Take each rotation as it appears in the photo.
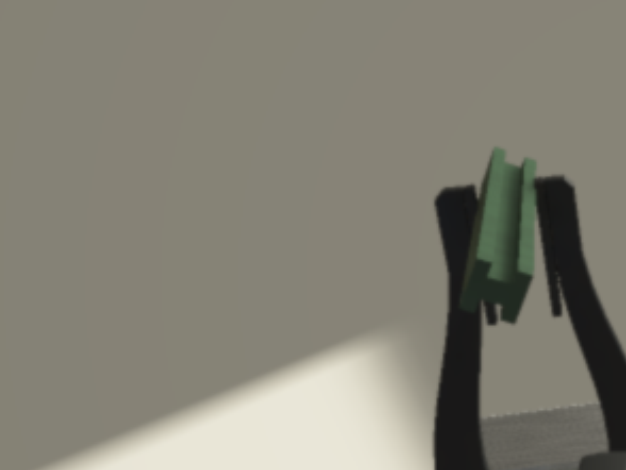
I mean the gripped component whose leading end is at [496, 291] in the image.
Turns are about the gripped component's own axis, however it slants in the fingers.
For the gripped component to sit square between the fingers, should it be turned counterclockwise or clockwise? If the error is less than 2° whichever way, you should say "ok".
counterclockwise
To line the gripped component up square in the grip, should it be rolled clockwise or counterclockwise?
counterclockwise
